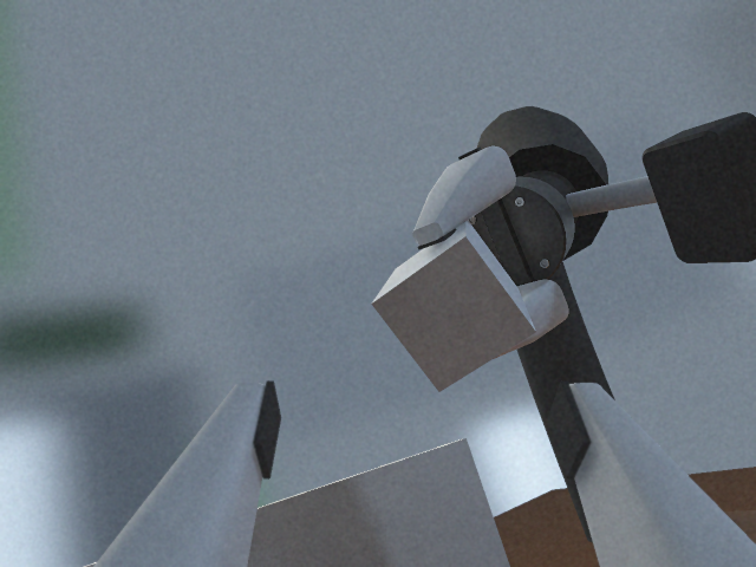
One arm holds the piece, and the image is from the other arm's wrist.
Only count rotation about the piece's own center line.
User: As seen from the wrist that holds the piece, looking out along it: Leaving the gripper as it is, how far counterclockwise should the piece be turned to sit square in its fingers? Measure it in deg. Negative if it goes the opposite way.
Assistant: 13
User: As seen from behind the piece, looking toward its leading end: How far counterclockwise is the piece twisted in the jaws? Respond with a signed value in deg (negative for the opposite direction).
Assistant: -13
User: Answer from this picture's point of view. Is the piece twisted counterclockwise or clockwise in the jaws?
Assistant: counterclockwise
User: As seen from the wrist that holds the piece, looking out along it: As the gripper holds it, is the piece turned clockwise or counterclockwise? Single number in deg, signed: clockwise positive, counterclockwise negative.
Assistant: 13
